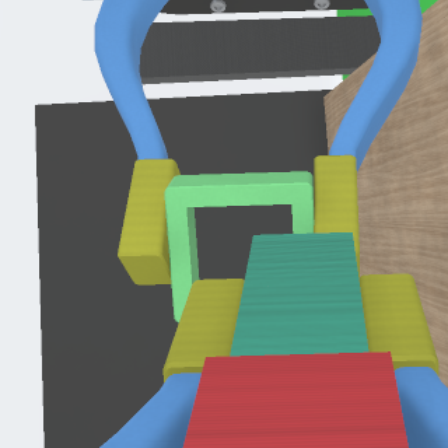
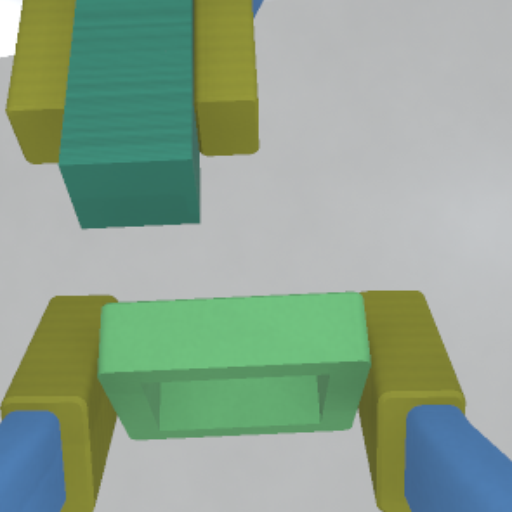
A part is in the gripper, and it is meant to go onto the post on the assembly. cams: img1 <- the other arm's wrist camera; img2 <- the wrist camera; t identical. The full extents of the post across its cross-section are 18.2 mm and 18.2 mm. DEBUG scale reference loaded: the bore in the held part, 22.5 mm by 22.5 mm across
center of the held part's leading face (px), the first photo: [241, 255]
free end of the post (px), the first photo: [304, 278]
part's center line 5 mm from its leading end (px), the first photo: [244, 245]
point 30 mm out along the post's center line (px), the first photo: [306, 215]
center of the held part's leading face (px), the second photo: [235, 340]
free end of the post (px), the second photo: [133, 196]
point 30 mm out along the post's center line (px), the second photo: [124, 406]
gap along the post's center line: 20.5 mm
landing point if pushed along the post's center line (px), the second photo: [231, 207]
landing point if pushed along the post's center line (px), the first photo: [231, 303]
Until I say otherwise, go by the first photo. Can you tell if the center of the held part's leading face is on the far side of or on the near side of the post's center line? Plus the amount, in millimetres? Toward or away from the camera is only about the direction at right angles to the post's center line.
far side, 6.8 mm
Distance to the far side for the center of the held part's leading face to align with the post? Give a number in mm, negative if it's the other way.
-6.8
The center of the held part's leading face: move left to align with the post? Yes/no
no
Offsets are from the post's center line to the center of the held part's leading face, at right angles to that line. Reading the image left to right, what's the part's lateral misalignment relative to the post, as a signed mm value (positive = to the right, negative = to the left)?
-13.1 mm
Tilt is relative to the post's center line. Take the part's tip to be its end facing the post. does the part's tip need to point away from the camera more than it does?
yes
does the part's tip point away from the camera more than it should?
no
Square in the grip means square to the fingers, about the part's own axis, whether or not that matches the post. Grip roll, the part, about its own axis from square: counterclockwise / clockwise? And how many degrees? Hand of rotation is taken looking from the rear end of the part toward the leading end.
0°
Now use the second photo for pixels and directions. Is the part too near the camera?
No
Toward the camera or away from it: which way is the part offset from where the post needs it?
Away
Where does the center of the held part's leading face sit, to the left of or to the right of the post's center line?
right
